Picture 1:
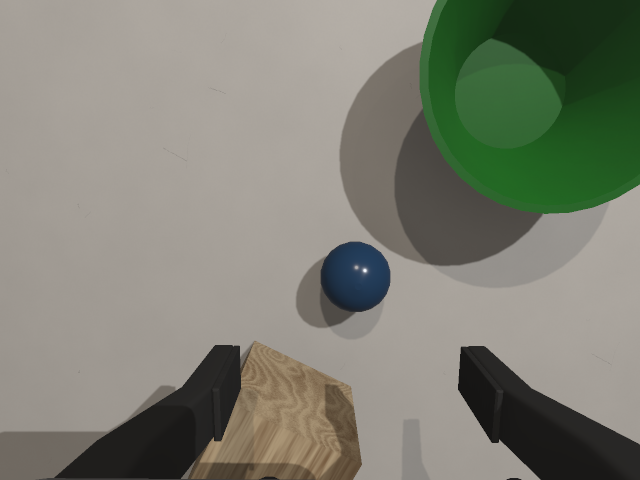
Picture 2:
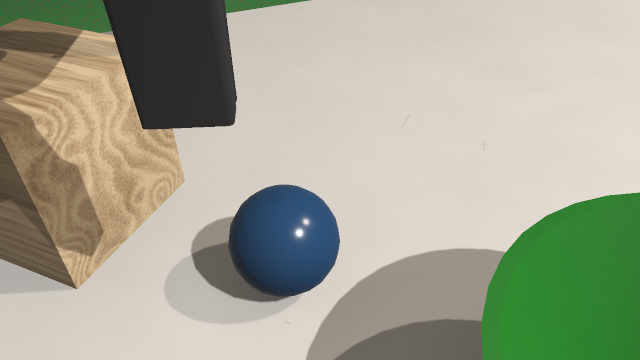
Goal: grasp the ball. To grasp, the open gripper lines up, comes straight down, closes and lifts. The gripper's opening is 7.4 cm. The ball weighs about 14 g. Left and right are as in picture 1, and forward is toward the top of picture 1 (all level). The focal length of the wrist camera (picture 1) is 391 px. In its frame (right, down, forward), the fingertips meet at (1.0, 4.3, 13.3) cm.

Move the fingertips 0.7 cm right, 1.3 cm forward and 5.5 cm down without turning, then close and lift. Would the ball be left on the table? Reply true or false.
true
